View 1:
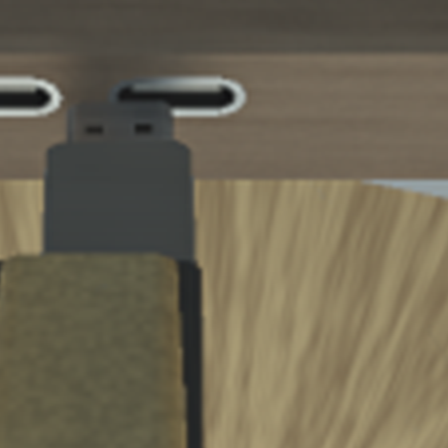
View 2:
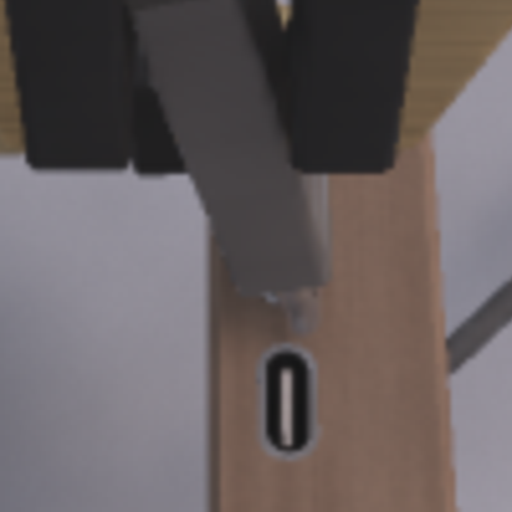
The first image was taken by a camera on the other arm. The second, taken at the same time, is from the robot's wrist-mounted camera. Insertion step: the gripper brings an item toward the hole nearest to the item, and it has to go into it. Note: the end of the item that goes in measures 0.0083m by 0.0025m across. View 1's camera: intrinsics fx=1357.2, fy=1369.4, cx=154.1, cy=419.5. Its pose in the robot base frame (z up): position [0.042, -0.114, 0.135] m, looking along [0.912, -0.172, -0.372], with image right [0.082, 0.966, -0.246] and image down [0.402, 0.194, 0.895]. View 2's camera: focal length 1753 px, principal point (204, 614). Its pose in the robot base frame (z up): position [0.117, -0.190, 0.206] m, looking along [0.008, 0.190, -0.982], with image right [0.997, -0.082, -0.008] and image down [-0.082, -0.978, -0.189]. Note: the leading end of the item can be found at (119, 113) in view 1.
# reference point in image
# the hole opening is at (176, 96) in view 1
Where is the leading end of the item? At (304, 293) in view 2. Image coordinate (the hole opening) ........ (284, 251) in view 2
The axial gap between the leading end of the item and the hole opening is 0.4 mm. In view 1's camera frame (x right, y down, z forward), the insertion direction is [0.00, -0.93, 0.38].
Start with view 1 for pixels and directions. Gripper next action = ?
Tilt the item's rear end 14.7 degrees away from the viewer, pivoting on its leading end. Shift the item 4.3 mm to the right and 1.5 mm toward the viewer. Then slide it straight in.

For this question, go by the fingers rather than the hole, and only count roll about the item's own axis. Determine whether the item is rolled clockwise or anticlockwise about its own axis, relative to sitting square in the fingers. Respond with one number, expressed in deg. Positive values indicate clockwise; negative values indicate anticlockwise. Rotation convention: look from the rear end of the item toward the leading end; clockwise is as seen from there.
+0.1
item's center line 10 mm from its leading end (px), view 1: (119, 205)
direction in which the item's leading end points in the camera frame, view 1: [-0.02, -0.80, 0.60]
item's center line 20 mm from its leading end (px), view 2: (244, 122)
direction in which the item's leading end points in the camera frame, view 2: [0.25, 0.43, 0.87]
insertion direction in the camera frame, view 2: [0.00, 0.43, 0.91]
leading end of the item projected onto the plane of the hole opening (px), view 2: (304, 296)
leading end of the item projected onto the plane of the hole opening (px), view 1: (119, 108)
